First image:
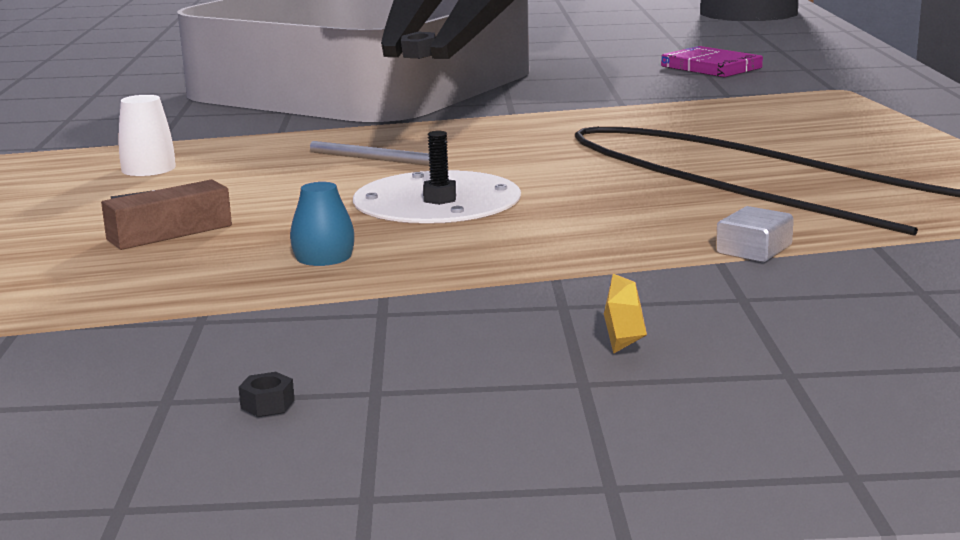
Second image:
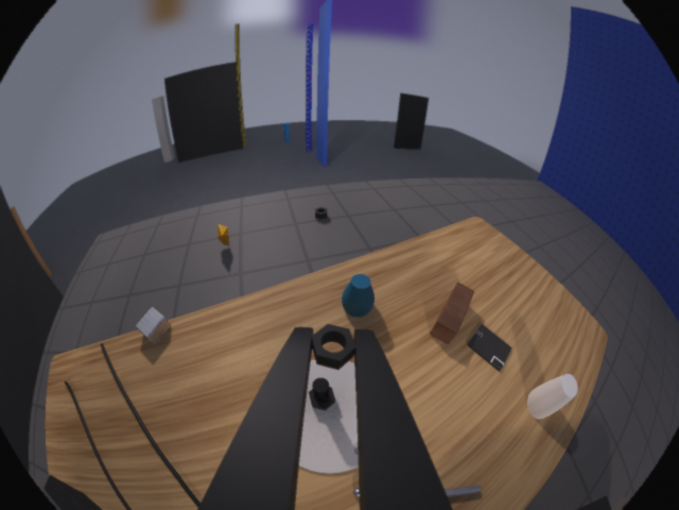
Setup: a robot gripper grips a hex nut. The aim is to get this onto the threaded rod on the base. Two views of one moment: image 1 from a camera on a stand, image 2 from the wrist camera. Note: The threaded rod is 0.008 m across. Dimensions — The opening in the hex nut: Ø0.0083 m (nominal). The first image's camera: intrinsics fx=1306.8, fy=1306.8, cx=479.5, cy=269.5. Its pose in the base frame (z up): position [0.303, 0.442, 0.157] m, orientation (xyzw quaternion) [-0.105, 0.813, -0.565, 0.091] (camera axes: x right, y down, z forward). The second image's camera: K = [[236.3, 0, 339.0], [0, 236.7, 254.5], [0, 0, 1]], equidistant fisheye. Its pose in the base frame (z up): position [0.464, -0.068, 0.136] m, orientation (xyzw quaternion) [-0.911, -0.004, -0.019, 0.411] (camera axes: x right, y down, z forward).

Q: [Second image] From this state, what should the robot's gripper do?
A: Tilt the hex nut's tail end 3 degrees left and 5 degrees towards the camera, pivoting on its lower end. Shift the hex nut 5 mm left and 2 mm towards the camera. Then slide it straight on.
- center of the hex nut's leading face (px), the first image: [420, 53]
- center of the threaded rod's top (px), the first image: [437, 132]
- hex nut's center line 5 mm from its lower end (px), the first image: [418, 41]
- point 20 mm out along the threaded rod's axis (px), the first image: [435, 82]
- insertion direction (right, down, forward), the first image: [0.03, 0.94, 0.35]
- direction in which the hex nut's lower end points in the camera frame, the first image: [0.10, 0.90, 0.42]
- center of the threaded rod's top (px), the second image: [320, 385]
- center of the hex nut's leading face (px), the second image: [332, 352]
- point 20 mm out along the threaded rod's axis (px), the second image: [319, 370]
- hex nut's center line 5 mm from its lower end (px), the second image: [333, 344]
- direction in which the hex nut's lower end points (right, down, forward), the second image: [-0.08, 0.81, 0.58]
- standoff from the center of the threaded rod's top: 32 mm
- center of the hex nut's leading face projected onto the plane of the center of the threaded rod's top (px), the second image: [331, 380]
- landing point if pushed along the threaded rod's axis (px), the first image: [423, 133]
